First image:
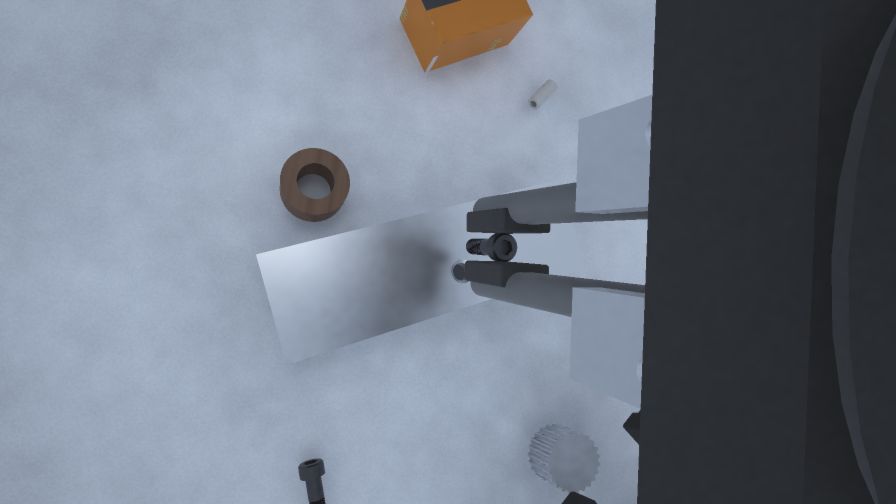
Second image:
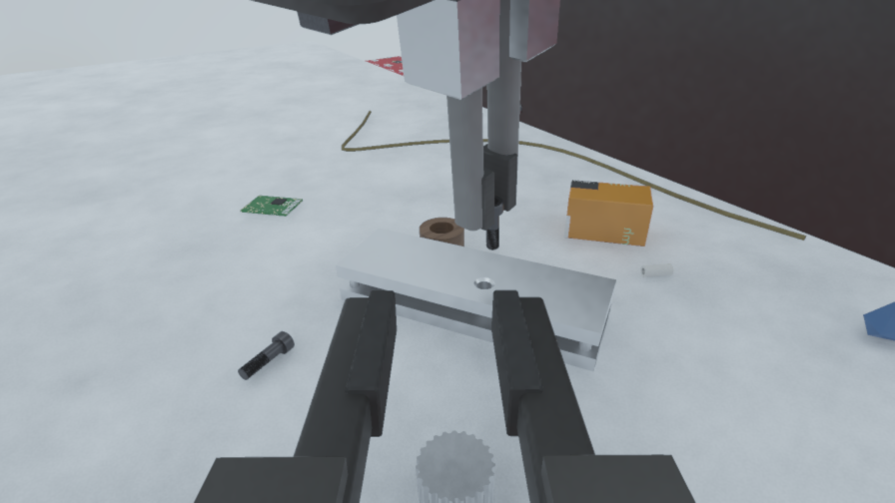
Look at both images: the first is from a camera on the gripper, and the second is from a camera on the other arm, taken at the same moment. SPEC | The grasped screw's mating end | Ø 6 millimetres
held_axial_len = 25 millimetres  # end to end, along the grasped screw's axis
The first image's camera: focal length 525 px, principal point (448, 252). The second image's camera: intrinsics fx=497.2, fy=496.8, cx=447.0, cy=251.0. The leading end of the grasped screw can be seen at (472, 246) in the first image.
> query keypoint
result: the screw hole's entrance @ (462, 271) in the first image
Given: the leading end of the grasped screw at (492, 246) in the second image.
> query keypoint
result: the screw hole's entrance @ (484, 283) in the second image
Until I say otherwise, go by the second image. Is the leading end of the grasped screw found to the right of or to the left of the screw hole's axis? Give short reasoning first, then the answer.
Tip at (492, 246), screw hole at (484, 283)
Gap along the axis ≈ 15.6 mm
Pushed straight in, it lands at (491, 275)
Its miss has a component of 7.4 px to the right
Scale that way ≈ 2.18 px/mm
Offset = 7.4 / 2.18 = 3.4 mm
So: Right
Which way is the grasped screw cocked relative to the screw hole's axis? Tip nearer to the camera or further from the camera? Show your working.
Tip at (492, 246)
10 mm back along its center line: (492, 229)
If it were straight, that would be at (493, 226)
The difference has a component of 1.9 px nearer to the camera
At about 1.11 px/mm, that's 1.9 / 1.11 = 1.7 mm
Its rear end leans asin(1.7 / 10) = 10° that way, so its tip points further from the camera
So: Further
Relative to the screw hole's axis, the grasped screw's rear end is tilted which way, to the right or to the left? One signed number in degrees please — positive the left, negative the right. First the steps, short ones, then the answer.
Tip at (492, 246)
10 mm back along its center line: (492, 229)
If it were straight, that would be at (493, 226)
The difference has a component of 0.6 px to the left
At about 2.3 px/mm, that's 0.6 / 2.3 = 0.3 mm
Its rear end leans asin(0.3 / 10) = 2° that way, so its tip points to the right
So: +2
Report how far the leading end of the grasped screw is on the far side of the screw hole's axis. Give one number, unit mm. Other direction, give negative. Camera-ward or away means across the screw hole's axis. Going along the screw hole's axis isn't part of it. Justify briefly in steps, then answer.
The second image: tip at (492, 246), screw hole at (484, 283)
The first image: tip at (472, 246), screw hole at (462, 271)
Let g be the gap along the axis, d the offset away from the second image's camera, and s the offset to the right in the second image
s ≈ 3.4 mm
In the second image it looks 16.7 mm out along the axis: 0.81 g + 0.58 d - 0.01 s = 16.7
In the first image it looks -7.7 mm across the axis (down is positive): -0.94 d - 0.35 s = -7.7
Solving: g = 15.7 mm, d = 6.9 mm
So: +6.9
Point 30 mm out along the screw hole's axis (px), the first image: (492, 262)
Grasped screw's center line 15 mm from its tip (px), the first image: (491, 247)
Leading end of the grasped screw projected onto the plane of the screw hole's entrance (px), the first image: (458, 252)
